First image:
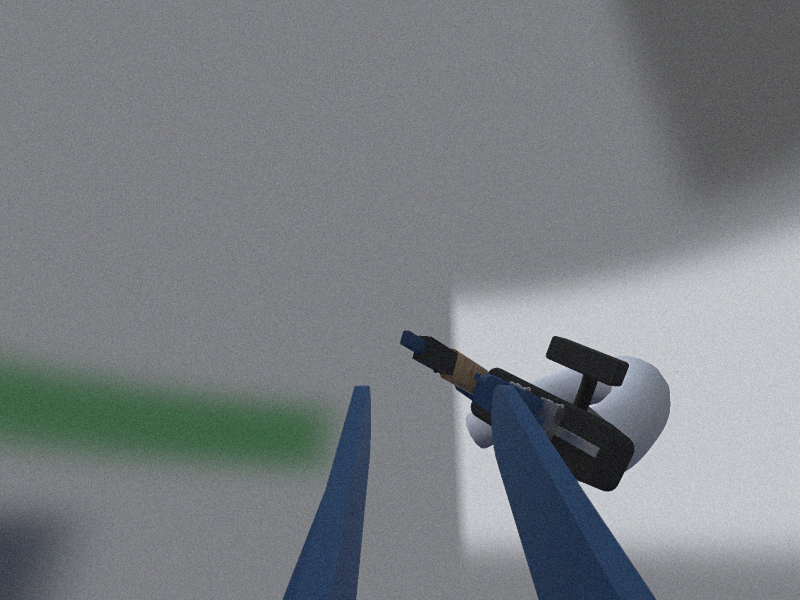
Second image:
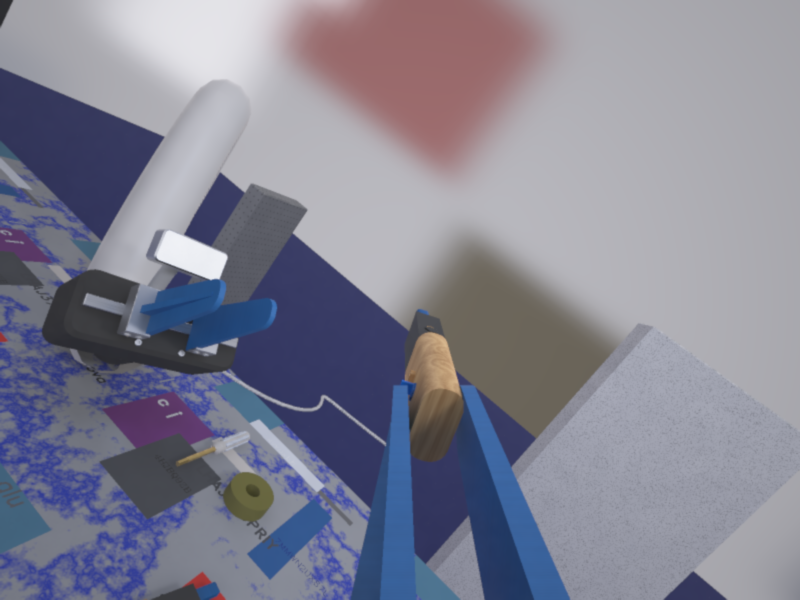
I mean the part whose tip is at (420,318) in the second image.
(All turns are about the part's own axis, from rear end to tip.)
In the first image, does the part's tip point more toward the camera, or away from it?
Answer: Toward

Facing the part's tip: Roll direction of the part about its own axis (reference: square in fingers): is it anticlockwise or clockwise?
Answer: Anticlockwise
